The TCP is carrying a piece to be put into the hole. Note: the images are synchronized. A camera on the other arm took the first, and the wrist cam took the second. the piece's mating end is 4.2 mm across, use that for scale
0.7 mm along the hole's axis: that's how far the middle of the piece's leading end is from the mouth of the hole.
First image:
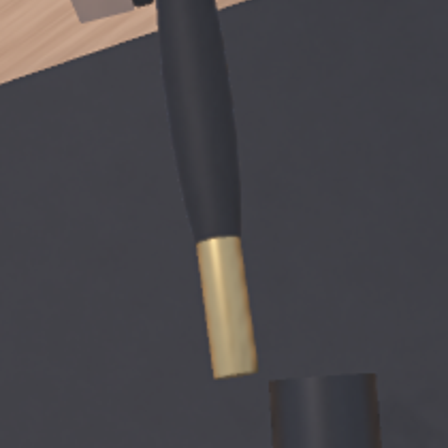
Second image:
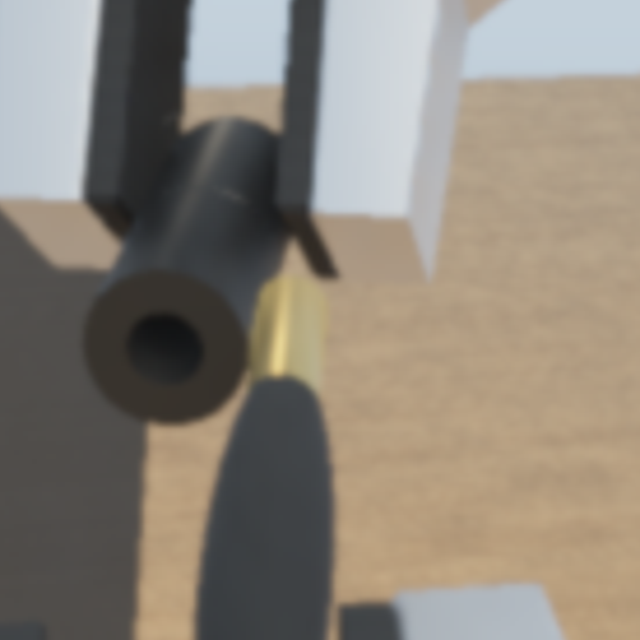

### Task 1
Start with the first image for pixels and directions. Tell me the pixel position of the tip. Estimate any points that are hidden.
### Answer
(236, 375)

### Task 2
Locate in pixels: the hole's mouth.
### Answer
(322, 377)

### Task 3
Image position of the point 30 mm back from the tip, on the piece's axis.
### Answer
(195, 73)

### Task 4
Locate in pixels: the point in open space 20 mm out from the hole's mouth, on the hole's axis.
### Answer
(307, 172)

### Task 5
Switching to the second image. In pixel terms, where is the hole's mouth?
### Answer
(164, 348)

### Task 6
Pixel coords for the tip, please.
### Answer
(292, 306)

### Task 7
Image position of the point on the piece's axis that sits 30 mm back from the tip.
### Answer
(265, 585)

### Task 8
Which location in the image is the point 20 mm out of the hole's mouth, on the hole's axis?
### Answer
(98, 507)

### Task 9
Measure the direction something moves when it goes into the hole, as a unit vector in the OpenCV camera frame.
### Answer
[0.18, -0.21, 0.96]

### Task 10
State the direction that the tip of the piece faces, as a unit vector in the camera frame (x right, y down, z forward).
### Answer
[0.09, -0.25, 0.96]

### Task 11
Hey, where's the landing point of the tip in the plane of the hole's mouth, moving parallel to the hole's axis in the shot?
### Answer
(293, 302)

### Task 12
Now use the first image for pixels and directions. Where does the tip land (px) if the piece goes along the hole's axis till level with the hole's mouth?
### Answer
(237, 382)

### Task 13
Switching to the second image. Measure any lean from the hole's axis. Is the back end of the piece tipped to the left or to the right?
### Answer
right

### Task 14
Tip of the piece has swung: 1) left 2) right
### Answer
1

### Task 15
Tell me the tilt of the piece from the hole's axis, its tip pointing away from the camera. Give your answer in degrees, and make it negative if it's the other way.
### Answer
-1

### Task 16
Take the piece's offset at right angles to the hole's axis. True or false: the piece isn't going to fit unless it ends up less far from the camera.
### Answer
False

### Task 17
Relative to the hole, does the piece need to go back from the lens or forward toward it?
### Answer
Back from the lens, 6 mm.

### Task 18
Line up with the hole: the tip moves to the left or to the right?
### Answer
left

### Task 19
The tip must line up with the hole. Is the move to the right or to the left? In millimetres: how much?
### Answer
left, 6 mm
